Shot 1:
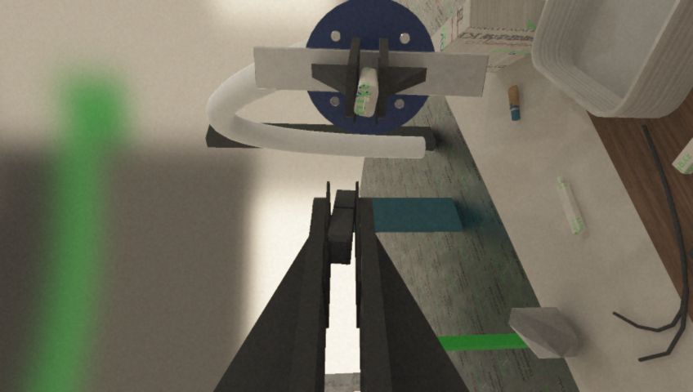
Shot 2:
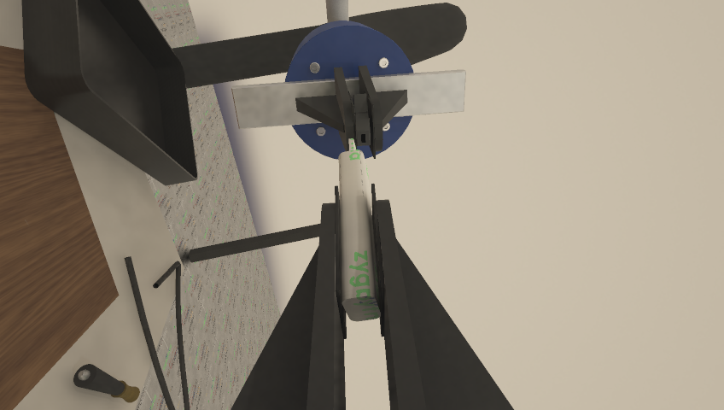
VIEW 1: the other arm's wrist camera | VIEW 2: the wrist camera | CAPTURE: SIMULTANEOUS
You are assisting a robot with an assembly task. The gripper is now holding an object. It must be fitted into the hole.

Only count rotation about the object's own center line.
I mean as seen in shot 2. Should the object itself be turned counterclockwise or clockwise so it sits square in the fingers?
clockwise

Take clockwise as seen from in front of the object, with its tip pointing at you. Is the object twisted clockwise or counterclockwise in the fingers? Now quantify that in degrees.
clockwise, 9°

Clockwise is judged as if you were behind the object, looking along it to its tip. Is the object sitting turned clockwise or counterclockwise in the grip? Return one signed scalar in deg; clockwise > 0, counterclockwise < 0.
-9
